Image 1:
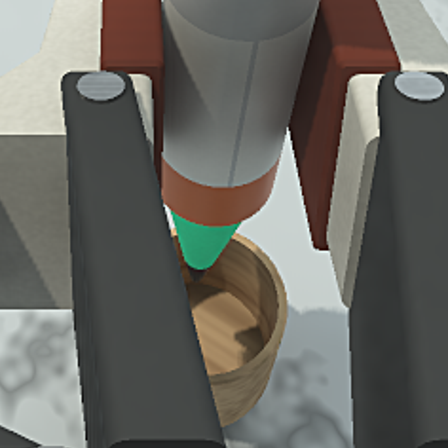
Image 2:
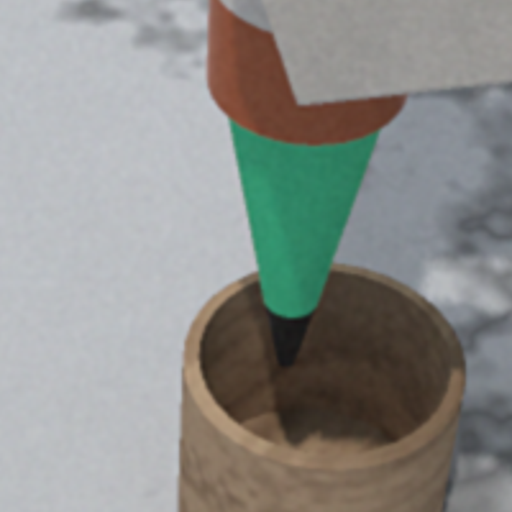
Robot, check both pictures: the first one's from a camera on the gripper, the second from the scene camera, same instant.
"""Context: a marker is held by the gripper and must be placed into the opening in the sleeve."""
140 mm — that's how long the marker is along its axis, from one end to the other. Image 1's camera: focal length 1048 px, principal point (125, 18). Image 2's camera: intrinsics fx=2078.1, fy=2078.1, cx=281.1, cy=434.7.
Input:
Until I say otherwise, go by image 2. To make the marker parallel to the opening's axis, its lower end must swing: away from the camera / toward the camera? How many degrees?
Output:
Away, 1 deg

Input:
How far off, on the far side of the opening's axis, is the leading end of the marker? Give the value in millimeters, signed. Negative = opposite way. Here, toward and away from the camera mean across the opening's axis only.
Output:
-1.1

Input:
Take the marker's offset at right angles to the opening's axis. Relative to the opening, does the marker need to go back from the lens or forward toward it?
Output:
Back from the lens, 1.1 mm.

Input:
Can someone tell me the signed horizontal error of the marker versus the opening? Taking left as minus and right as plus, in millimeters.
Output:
-3.8 mm

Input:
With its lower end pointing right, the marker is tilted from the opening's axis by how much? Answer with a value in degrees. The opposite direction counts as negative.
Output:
1
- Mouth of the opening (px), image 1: (203, 299)
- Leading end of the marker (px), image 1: (196, 277)
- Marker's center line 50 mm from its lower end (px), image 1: (221, 111)
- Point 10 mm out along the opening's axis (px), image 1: (206, 274)
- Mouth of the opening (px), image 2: (325, 358)
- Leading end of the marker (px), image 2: (286, 361)
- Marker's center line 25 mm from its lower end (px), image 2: (301, 167)
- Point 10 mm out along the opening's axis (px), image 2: (333, 286)
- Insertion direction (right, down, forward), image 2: [-0.06, 0.66, 0.75]
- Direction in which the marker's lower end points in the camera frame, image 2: [-0.05, 0.67, 0.74]
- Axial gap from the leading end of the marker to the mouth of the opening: 0.2 mm
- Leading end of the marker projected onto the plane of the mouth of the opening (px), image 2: (285, 362)
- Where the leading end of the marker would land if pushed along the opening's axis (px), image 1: (196, 278)

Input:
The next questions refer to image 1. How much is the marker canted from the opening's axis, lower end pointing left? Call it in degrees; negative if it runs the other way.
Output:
1

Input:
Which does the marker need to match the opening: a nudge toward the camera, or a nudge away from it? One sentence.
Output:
It needs a nudge toward the camera.

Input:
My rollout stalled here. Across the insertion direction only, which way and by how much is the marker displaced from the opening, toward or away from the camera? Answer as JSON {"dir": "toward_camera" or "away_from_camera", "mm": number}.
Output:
{"dir": "away_from_camera", "mm": 3.6}
